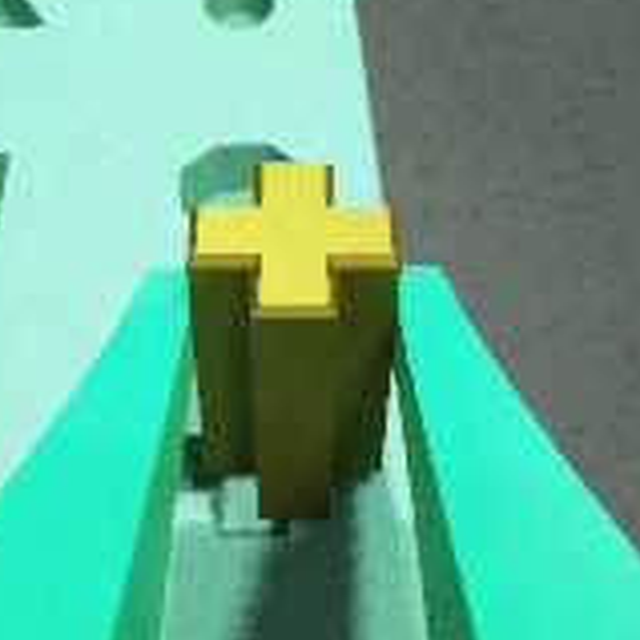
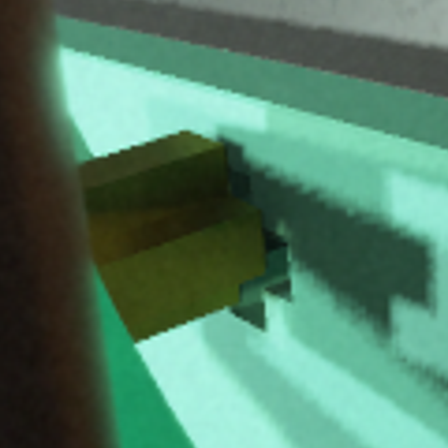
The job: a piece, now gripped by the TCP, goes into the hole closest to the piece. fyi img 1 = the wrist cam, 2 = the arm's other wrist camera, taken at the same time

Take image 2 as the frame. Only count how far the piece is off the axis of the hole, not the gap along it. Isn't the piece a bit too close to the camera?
Yes
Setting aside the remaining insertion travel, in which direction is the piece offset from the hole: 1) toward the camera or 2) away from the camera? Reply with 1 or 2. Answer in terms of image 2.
1
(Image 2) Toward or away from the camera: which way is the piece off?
Toward the camera
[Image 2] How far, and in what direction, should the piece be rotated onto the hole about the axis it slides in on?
3 degrees counterclockwise
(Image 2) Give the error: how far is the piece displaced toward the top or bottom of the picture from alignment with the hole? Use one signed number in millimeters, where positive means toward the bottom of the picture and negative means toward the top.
-4.1 mm
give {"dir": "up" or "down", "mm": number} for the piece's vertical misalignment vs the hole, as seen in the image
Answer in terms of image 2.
{"dir": "up", "mm": 4.1}
